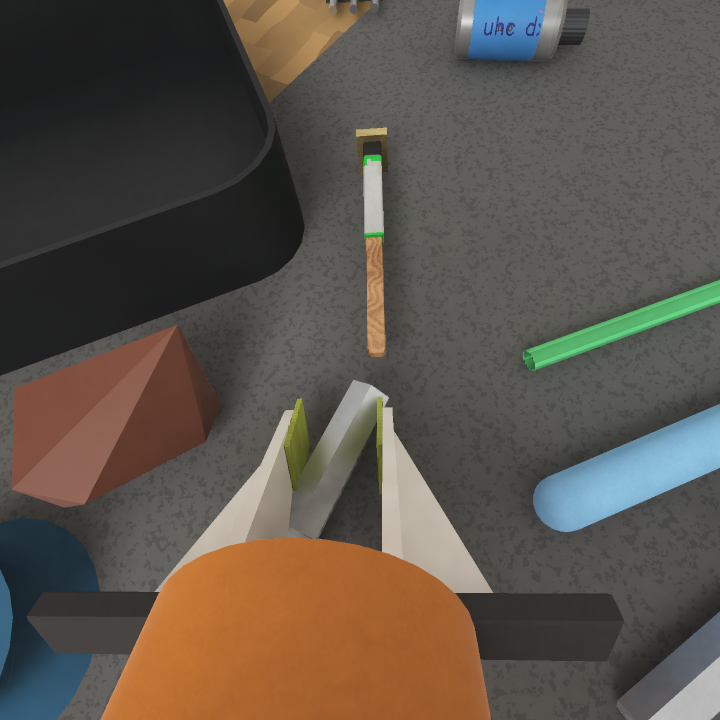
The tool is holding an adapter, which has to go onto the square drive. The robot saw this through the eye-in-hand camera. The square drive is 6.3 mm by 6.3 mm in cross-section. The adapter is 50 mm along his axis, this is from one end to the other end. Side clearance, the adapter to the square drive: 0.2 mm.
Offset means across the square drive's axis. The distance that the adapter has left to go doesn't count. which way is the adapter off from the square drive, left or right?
left
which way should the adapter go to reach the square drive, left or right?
right
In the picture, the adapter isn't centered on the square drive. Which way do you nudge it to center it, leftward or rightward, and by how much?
Rightward, 2.3 mm
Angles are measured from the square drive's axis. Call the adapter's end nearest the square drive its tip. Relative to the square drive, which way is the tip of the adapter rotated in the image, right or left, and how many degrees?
Right, 28 degrees
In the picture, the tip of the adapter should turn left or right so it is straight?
left
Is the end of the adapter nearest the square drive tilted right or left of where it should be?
right
